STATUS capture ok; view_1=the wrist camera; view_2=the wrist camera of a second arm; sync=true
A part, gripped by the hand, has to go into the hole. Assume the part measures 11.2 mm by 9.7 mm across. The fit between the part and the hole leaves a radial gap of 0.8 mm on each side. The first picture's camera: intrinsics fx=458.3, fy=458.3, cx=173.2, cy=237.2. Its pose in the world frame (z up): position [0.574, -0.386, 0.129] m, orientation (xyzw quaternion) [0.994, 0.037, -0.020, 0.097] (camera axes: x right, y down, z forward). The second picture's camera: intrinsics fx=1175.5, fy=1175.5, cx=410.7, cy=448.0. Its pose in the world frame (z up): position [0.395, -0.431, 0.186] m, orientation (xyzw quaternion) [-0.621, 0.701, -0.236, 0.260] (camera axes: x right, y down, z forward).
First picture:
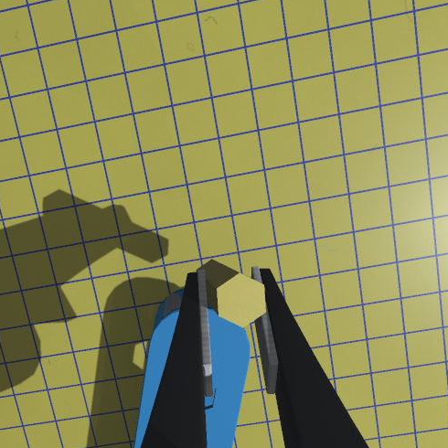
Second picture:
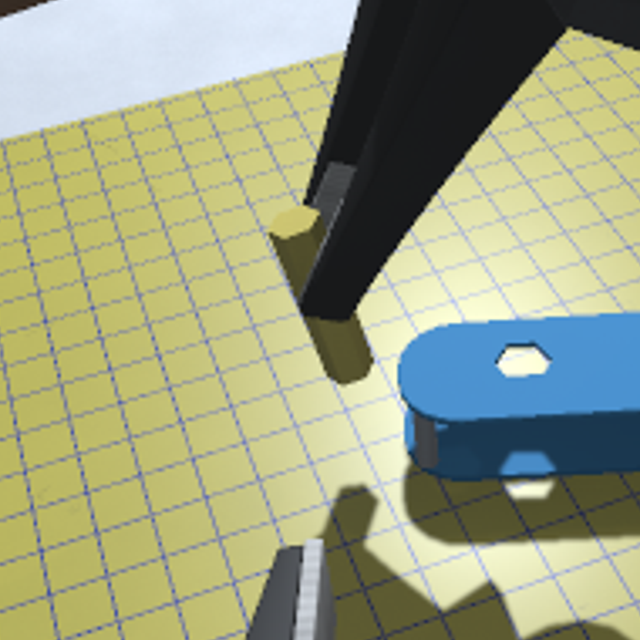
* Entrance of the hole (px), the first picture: (196, 395)
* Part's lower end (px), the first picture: (213, 278)
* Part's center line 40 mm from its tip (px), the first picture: (241, 300)
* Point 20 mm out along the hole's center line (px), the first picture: (196, 434)
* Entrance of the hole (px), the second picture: (523, 360)
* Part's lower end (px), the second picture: (350, 368)
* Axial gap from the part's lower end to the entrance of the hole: 2.0 mm
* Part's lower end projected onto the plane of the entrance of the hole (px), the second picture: (351, 375)
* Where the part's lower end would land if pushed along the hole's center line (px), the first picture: (212, 276)

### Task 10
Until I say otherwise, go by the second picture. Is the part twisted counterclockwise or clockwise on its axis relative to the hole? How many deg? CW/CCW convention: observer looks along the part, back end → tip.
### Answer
Counterclockwise, 13°

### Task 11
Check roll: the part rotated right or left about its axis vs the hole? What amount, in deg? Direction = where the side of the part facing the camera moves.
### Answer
Right, 13°

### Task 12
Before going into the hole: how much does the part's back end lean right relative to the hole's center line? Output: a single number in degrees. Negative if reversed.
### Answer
-10

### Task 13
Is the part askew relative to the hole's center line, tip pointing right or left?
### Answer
Right

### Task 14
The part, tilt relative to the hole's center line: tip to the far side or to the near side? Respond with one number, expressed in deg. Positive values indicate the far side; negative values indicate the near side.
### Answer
-5

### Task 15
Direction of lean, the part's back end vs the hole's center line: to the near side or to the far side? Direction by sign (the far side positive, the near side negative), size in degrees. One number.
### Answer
+5

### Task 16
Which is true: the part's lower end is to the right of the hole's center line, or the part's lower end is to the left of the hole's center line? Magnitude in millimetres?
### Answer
Left, 38.5 mm

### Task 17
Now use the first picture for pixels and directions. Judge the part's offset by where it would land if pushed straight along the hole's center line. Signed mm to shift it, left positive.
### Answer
6.7 mm

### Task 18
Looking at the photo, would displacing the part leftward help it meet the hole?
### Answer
Yes
